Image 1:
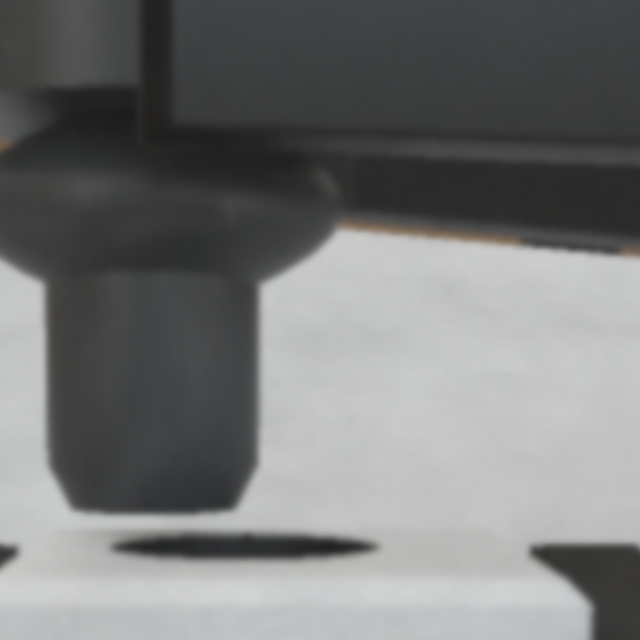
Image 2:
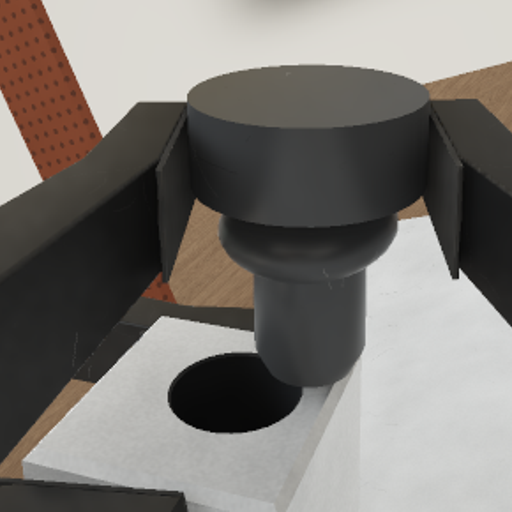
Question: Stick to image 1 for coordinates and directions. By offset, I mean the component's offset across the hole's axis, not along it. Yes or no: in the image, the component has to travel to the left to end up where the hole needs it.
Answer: No
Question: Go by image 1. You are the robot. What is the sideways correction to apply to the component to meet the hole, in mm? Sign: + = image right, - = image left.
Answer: +8 mm
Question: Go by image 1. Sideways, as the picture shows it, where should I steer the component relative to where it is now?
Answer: Further right
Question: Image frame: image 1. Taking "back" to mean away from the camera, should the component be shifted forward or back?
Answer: forward
